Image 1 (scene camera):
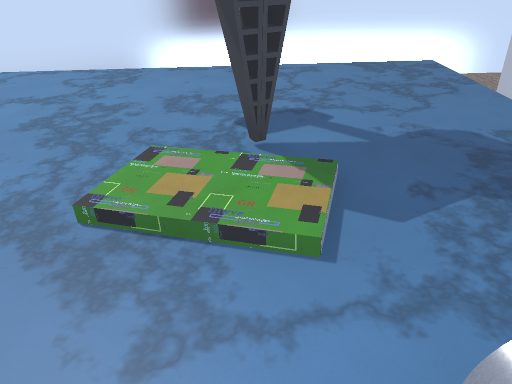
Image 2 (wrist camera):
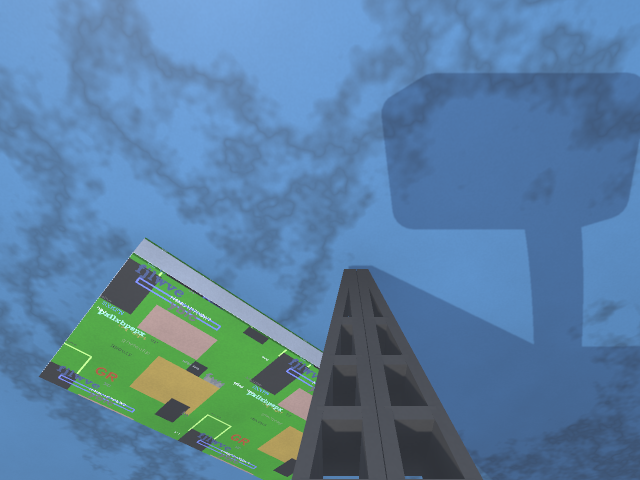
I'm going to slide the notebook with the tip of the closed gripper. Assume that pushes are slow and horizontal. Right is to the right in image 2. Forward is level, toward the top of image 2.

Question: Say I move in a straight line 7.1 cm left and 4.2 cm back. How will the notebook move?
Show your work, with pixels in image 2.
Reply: The push goes from [355, 280] to [180, 358].
In image 2, it goes mostly left.
The center of mass is at [225, 386].
The push's line passes above the center of mass.
Pushing left, above the center of mass, turns it counterclockwise.
Answer: It slides, and turns counterclockwise by about 30° (seen from above).
